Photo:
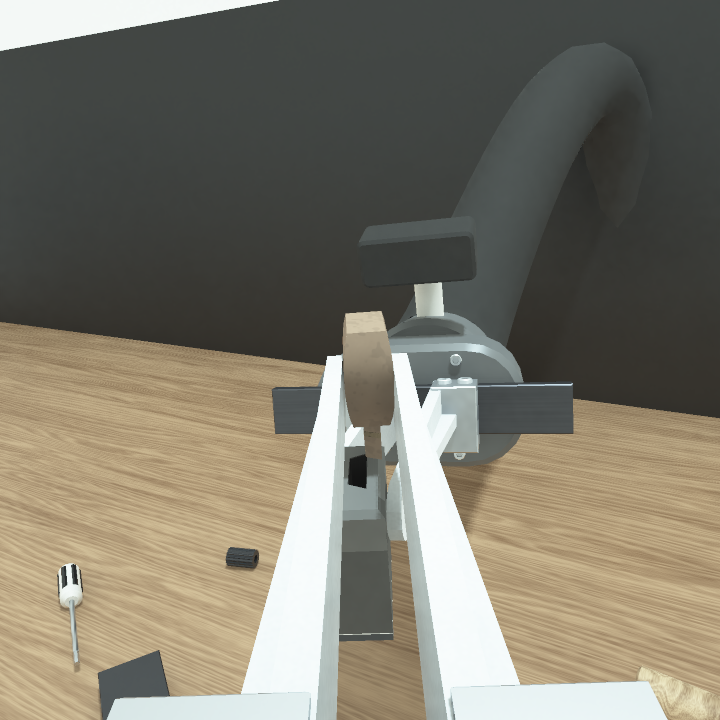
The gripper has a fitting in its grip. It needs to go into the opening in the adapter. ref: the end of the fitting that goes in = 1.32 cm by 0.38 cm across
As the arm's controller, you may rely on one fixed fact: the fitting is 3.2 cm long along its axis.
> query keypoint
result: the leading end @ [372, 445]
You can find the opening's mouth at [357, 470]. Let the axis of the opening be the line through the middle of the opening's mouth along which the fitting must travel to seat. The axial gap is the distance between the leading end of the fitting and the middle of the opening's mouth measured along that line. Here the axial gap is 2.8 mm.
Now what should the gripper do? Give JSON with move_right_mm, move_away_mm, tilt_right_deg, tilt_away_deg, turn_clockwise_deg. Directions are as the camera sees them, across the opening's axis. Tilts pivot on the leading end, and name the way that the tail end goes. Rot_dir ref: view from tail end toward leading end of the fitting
{"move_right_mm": -4.0, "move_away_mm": -5.8, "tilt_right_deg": -1, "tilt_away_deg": -1, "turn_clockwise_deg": 4}
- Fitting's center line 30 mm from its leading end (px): [365, 330]
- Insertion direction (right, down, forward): [0.07, 0.90, 0.43]
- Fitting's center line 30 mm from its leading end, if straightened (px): [364, 331]
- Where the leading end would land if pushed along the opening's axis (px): [373, 455]
